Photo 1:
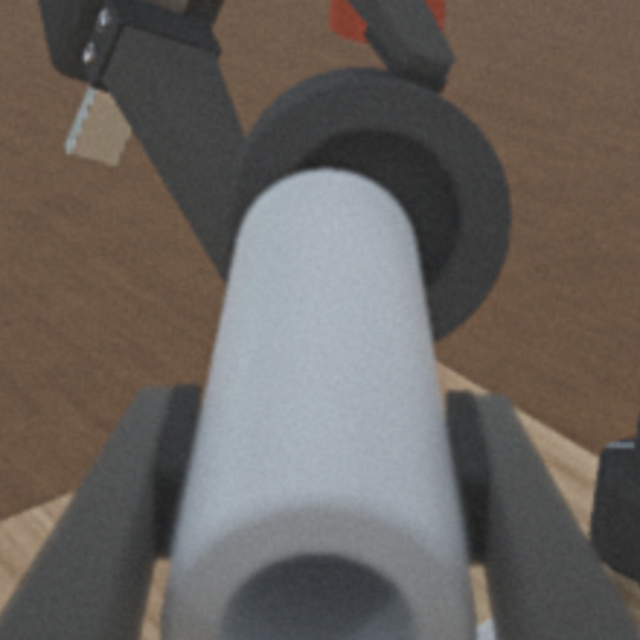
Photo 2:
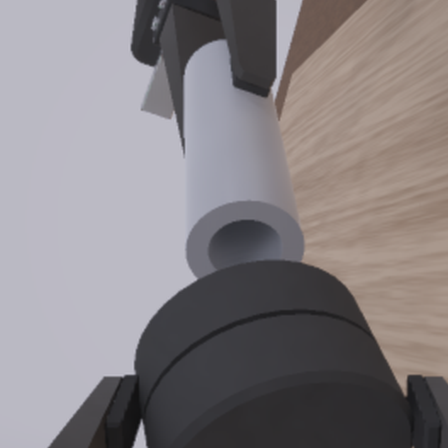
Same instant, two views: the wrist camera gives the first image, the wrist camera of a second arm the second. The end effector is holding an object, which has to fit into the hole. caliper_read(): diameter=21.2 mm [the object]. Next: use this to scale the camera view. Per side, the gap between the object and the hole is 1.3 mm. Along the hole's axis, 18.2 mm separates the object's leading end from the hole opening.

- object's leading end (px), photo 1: (326, 256)
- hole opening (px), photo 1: (371, 220)
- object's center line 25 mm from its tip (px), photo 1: (324, 346)
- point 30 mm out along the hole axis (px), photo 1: (392, 270)
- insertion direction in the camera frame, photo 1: [-0.04, -0.08, 1.00]
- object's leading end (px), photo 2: (245, 250)
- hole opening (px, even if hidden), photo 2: (250, 349)
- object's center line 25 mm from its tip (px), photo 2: (237, 175)
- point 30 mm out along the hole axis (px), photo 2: (214, 239)
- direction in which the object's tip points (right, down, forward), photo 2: [0.10, 0.58, -0.81]
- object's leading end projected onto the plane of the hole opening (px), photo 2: (271, 320)
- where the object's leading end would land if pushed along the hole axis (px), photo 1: (320, 227)
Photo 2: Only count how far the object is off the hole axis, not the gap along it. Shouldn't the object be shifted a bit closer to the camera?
No
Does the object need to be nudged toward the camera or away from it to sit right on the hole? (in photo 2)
Away from it
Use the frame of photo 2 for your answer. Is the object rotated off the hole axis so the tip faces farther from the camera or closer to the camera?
closer
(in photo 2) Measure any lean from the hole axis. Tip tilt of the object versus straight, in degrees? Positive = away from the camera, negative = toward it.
-3.2°
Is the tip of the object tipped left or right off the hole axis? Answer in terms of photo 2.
left
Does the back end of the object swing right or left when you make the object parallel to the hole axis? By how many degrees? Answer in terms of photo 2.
8.8° left
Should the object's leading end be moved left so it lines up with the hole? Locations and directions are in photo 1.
no
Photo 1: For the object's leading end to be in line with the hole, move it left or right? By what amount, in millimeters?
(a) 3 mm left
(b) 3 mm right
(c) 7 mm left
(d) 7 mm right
d
